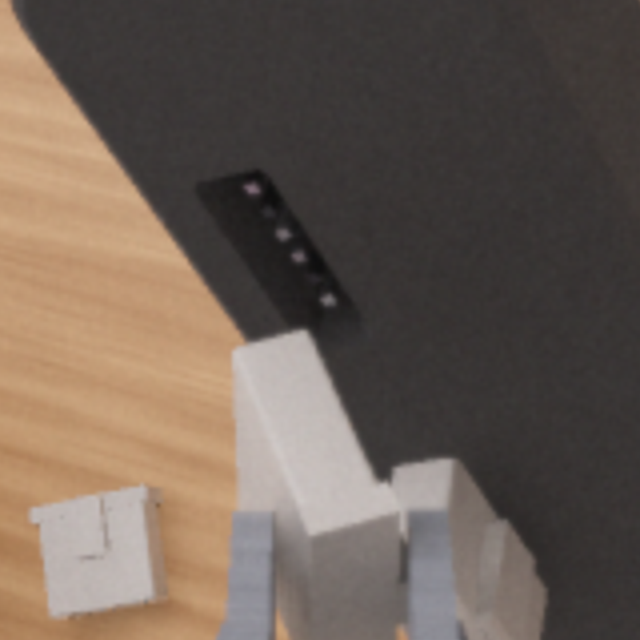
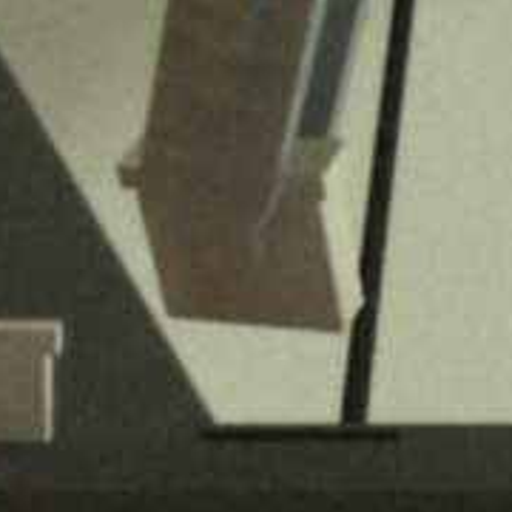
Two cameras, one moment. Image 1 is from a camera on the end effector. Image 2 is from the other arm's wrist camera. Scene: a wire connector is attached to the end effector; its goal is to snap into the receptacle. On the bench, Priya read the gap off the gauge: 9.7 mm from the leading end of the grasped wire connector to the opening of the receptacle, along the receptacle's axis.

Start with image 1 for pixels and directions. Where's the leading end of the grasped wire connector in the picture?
x=271, y=422

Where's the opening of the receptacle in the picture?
x=286, y=264

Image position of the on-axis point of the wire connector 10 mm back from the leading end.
x=328, y=556

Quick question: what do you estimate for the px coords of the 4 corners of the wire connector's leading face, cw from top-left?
x=230, y=345, x=308, y=325, x=309, y=494, x=237, y=513

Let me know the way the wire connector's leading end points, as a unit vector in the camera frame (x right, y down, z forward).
[-0.32, -0.69, 0.65]

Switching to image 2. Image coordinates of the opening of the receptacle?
x=299, y=435

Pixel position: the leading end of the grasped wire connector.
x=264, y=311

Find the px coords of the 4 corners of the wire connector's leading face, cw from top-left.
x=188, y=287, x=365, y=301, x=345, y=336, x=165, y=320

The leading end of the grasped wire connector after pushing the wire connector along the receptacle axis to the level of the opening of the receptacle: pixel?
x=263, y=434

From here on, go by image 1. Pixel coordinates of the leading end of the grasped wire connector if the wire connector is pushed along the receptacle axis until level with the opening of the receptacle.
x=302, y=295

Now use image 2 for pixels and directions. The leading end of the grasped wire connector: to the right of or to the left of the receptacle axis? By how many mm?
Left, 2.7 mm

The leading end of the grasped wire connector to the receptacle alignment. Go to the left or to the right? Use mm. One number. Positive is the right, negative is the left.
2.7

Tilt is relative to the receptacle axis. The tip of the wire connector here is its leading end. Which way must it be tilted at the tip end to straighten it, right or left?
left

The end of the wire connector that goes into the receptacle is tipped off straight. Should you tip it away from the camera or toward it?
toward

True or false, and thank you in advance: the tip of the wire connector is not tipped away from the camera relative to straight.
False

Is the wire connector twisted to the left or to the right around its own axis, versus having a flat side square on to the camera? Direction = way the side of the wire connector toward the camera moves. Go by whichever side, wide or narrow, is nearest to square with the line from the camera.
Left

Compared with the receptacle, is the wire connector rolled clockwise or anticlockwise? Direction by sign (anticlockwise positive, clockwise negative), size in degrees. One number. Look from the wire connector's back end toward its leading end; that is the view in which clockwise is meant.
-27

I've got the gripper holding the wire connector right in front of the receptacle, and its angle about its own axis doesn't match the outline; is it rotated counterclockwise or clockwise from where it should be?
It's rotated 27° clockwise from where it should be.

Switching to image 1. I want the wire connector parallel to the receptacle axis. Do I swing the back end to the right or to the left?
Left
